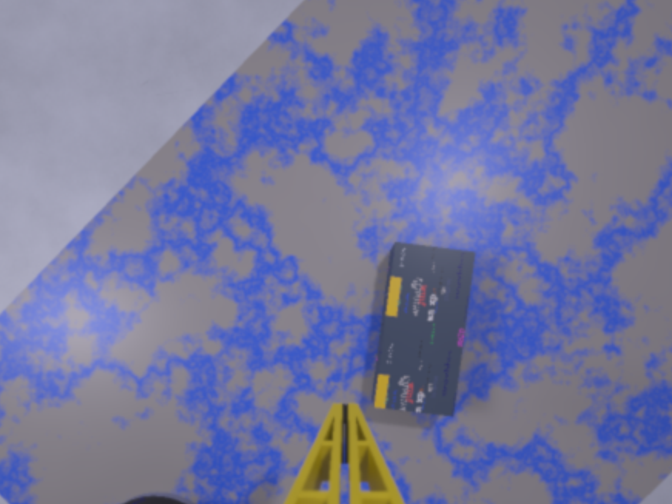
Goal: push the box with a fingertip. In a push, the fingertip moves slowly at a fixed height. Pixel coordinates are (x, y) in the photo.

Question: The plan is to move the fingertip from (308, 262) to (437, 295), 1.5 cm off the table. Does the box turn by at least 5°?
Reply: Yes

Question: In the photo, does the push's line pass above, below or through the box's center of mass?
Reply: Above it

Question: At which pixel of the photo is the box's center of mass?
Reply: (420, 329)

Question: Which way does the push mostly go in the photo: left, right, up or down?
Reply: right
